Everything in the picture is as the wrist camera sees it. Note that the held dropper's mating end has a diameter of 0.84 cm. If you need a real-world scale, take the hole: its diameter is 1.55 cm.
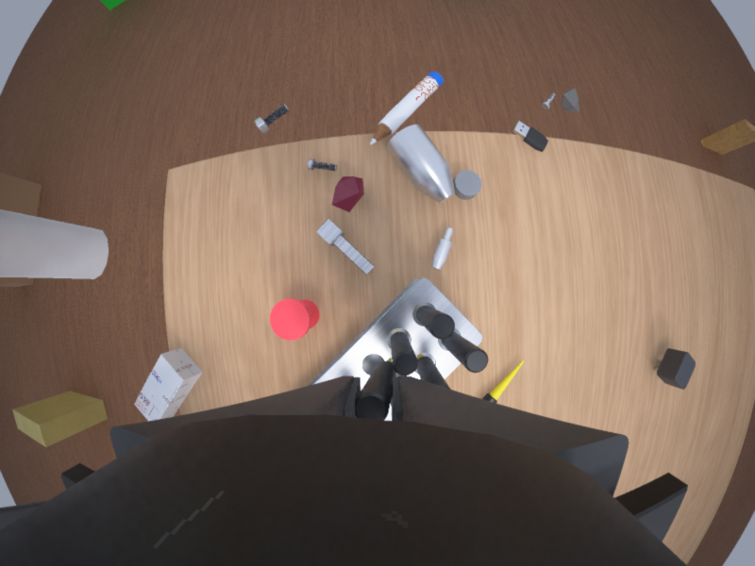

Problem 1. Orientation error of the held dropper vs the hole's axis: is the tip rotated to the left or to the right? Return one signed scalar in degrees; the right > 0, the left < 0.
4

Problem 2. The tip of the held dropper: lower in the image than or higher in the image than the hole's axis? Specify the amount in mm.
Higher, 4.6 mm

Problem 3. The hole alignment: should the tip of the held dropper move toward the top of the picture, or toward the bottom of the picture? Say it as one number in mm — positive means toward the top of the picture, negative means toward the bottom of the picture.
-4.6
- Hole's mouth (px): (373, 365)
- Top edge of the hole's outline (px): (373, 353)

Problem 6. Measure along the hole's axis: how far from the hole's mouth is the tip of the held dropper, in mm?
Can't tell exactly when looking along the axis: roughly 0 to 17 mm. A look from the side would settle it.
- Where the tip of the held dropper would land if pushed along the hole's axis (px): (390, 358)
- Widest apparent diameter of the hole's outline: 24 px
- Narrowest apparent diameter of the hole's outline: 23 px
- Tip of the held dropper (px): (390, 358)

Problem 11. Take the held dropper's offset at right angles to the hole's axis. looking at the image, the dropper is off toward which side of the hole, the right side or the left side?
the right side

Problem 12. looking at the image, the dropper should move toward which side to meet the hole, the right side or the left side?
the left side

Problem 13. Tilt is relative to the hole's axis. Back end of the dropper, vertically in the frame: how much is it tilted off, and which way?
4°, up

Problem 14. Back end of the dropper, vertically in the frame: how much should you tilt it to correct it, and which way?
4°, down
